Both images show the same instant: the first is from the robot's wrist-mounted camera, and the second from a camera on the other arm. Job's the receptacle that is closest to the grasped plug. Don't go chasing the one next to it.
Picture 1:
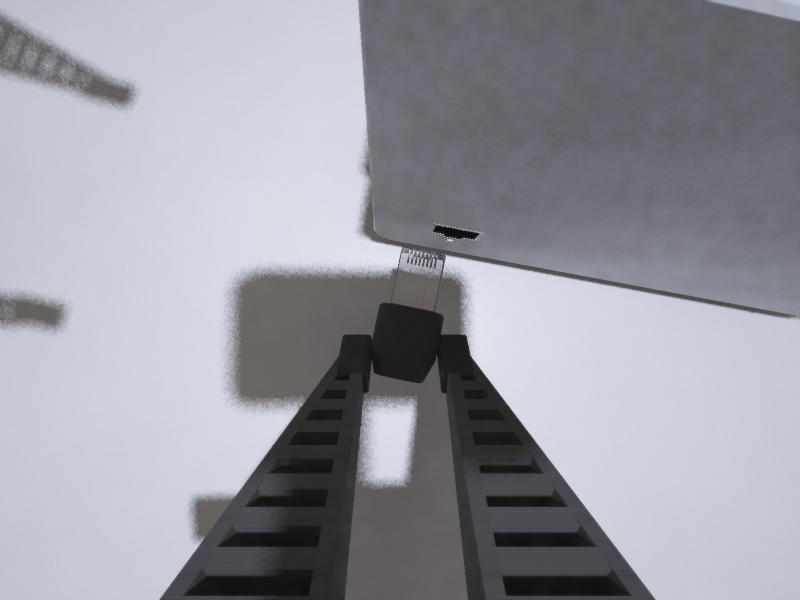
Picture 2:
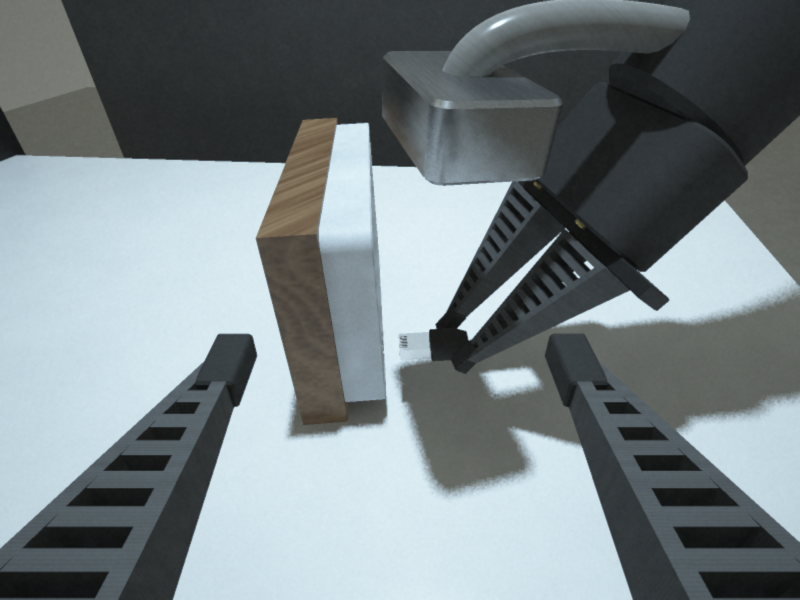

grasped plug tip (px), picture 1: [423, 253]
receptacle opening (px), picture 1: [455, 232]
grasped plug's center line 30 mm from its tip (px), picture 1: [400, 365]
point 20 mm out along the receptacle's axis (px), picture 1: [443, 304]
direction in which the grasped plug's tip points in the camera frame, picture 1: [0.20, -0.97, 0.10]
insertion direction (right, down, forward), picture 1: [0.17, -0.98, 0.09]
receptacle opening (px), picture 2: [382, 340]
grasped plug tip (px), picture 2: [399, 346]
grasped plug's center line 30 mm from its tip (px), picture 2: [461, 343]
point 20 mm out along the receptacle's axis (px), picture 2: [422, 337]
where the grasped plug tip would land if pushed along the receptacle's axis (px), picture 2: [382, 348]
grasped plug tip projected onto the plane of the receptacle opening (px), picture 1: [428, 225]
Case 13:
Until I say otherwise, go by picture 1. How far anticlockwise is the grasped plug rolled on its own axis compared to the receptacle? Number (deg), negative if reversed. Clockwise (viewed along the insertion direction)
+3
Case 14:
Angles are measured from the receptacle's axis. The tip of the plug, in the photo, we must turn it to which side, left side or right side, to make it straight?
left
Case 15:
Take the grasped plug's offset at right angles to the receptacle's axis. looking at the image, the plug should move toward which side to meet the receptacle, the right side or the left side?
the right side
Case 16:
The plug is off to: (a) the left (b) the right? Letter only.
a
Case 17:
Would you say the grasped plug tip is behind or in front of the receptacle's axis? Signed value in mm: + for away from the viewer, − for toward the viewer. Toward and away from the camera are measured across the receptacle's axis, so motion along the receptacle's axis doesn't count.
-3.0
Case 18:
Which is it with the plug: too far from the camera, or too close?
Too close to the camera, 3.0 mm.
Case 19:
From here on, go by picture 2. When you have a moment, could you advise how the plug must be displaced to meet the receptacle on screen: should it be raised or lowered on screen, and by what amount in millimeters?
Raised, 3.7 mm
